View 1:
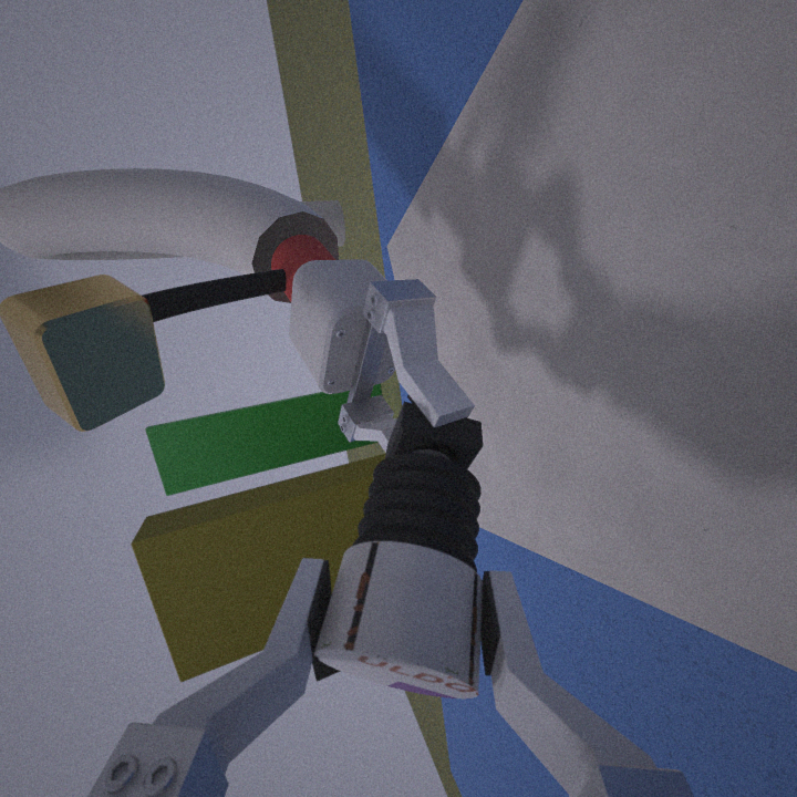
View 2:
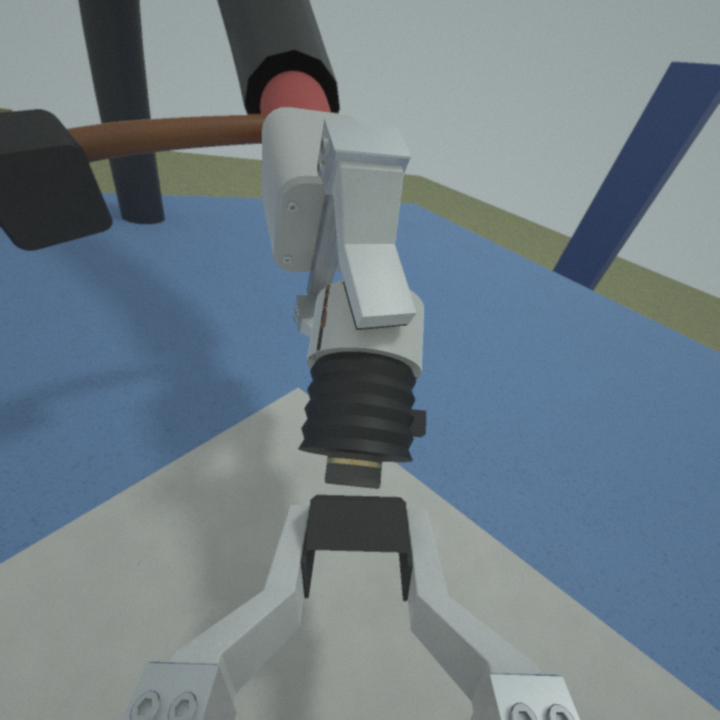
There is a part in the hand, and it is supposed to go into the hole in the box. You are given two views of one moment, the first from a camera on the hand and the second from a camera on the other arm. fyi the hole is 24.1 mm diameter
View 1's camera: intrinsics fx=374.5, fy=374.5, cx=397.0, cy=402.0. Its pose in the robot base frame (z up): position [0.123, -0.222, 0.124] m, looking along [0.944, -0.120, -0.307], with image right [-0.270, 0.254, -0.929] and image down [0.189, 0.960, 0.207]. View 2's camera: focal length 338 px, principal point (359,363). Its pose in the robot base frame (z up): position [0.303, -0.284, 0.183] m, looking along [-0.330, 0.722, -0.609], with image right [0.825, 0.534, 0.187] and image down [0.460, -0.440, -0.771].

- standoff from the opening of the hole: 4.1 mm
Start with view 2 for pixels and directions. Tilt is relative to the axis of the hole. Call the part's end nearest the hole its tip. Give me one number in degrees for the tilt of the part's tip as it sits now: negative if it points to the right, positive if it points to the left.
+4°
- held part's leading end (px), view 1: (429,464)
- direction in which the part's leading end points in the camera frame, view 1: [0.19, -0.70, 0.68]
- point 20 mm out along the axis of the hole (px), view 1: (432,499)
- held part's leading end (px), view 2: (352,486)
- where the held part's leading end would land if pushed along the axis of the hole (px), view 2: (351,497)
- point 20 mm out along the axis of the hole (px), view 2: (358,446)
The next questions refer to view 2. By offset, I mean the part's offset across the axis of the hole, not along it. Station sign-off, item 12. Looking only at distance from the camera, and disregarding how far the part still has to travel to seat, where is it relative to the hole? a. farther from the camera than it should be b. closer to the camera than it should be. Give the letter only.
b
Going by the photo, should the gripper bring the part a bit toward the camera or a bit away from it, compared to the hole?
A bit away from the camera, 2.8 mm.
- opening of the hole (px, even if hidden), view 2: (357,498)
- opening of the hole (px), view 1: (434,461)
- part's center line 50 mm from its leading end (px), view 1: (409,581)
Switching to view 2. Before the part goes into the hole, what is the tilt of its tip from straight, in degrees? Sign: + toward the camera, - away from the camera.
-5°
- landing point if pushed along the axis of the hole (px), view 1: (429,456)
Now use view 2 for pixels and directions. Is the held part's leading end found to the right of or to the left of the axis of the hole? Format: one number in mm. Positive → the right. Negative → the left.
-2.2
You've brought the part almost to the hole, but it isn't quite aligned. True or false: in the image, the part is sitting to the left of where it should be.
True
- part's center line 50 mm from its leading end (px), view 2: (364,364)
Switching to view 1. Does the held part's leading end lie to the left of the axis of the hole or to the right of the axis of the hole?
left
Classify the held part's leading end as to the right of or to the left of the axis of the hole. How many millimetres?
left, 2.1 mm
